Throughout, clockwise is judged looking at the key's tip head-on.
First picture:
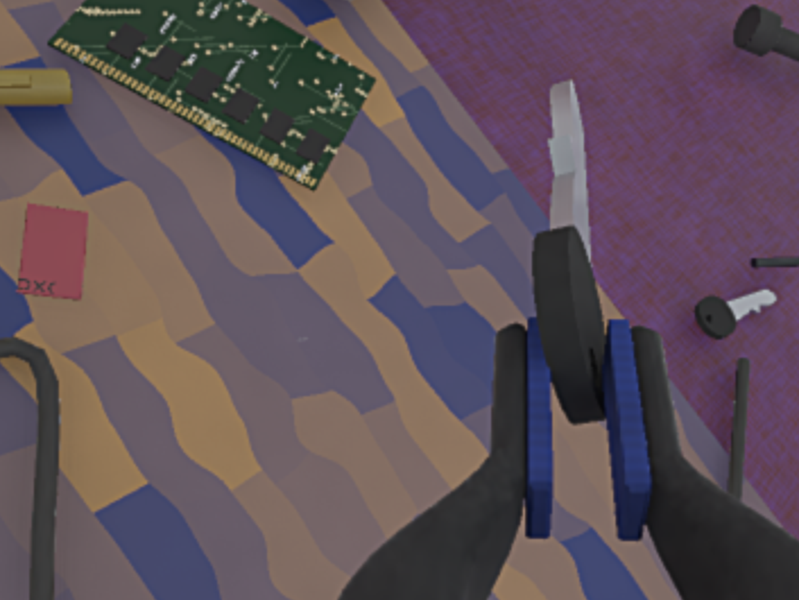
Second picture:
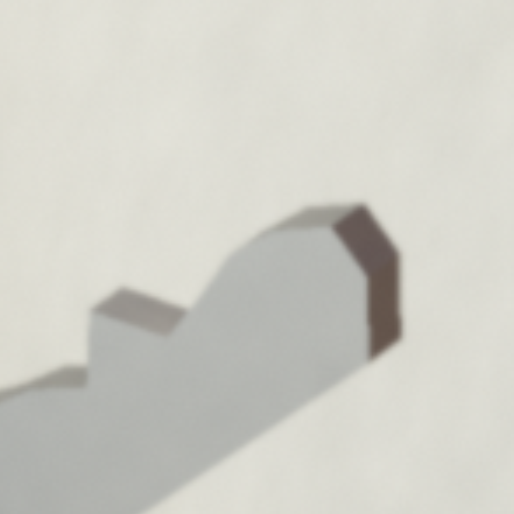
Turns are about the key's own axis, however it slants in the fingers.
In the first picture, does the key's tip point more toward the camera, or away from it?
Away
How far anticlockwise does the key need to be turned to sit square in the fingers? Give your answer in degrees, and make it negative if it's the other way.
18
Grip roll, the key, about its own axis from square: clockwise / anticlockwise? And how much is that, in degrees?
Clockwise, 18 degrees
